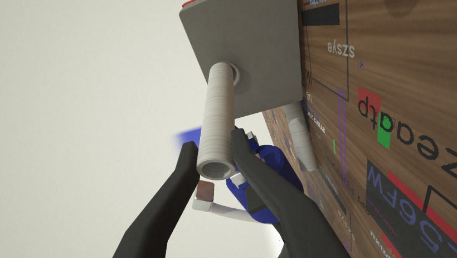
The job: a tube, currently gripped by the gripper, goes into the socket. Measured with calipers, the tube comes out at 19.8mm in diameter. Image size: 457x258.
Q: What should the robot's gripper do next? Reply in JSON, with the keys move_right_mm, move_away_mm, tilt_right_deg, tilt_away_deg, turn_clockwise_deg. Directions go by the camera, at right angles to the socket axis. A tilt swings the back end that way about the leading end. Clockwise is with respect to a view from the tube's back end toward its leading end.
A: {"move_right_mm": 3.4, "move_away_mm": 10.5, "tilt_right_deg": 3, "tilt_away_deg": -5, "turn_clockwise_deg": 0}

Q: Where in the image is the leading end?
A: [221, 73]

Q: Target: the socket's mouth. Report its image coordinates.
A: [225, 76]

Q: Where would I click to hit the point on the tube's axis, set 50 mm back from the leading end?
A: [219, 112]

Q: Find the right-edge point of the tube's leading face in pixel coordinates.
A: [233, 73]

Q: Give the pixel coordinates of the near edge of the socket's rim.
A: [224, 65]

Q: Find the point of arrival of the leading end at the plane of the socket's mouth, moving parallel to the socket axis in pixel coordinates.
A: [220, 66]

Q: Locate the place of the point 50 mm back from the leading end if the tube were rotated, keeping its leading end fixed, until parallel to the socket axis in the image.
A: [223, 106]

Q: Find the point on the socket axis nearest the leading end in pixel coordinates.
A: [226, 84]
